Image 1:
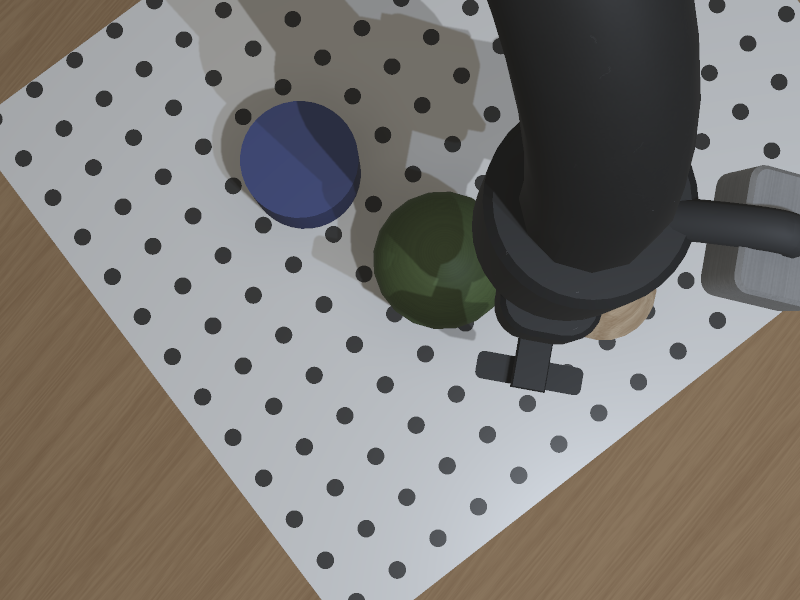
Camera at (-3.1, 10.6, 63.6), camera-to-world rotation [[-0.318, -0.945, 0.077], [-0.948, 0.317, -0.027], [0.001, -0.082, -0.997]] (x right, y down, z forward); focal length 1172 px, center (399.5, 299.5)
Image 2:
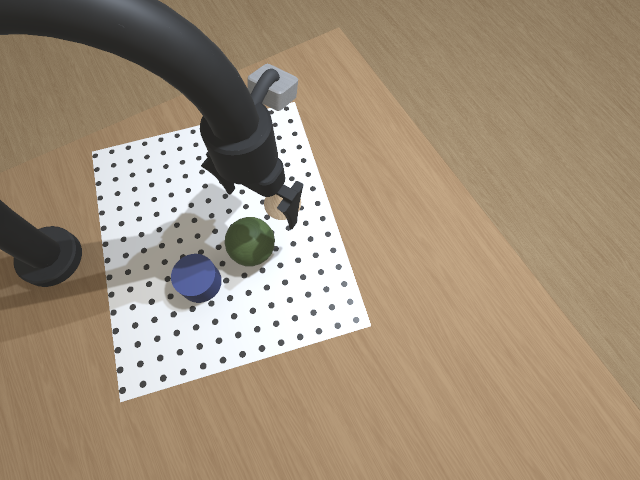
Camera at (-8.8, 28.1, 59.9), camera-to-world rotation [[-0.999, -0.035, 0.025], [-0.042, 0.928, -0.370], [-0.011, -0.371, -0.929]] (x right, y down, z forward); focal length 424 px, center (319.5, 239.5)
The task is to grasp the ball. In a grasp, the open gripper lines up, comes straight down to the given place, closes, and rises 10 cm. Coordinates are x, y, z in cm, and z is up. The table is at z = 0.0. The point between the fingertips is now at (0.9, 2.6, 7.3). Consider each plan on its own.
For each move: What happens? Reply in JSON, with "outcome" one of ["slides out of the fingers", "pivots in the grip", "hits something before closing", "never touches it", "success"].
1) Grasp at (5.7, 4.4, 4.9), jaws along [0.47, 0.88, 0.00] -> {"outcome": "slides out of the fingers"}
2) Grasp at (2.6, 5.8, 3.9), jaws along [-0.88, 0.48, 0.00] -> {"outcome": "success"}
